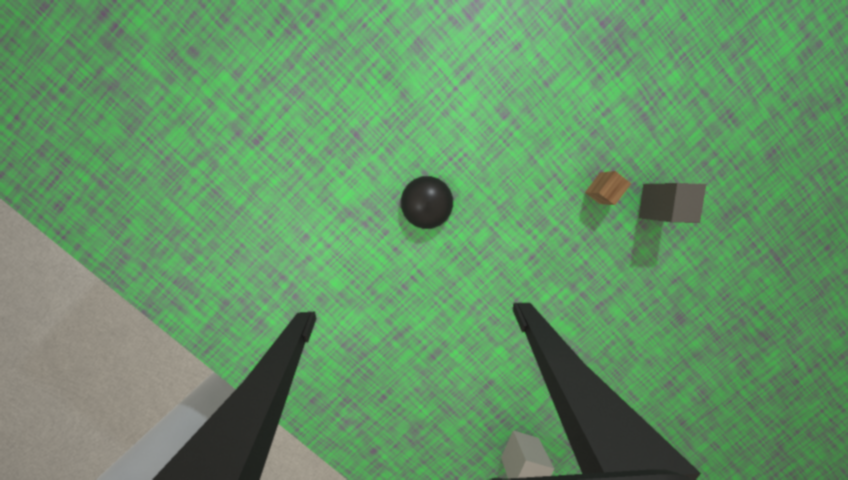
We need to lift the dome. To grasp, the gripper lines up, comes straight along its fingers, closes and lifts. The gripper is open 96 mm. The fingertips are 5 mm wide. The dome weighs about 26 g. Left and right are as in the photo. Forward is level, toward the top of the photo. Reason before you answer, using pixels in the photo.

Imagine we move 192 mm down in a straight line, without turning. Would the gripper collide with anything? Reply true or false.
Path of the gripper's tip: (415, 310) to (413, 243)
Height above the table: 183 mm to -10 mm
After 182 mm, a finger hits the table at (459, 245).
Answer: true
